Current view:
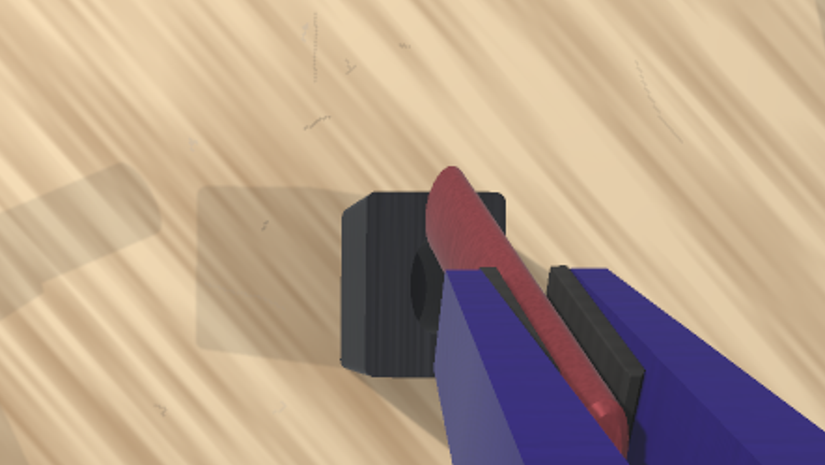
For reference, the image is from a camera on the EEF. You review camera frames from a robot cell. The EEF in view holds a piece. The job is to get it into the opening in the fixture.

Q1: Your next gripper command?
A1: Swing the piece's rear end 28 deg up in the image, pivoting on its leading end. Shift the piece 2.6 mm right and 9.6 mm down in the image. Then guide it straight in.
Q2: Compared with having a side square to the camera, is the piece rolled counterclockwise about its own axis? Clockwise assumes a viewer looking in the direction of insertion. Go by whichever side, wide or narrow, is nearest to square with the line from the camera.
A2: no
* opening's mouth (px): (435, 284)
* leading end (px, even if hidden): (445, 208)
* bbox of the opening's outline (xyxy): [410, 236, 460, 332]
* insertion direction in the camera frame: [0.01, -0.01, 1.00]
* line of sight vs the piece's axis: 27 deg
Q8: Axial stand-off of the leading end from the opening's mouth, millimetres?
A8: Can't tell exactly from nearly end-on: roughly 10 to 28 mm. A side view would settle it.
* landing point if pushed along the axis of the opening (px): (417, 220)
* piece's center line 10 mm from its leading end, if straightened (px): (464, 201)
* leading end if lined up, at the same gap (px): (465, 281)
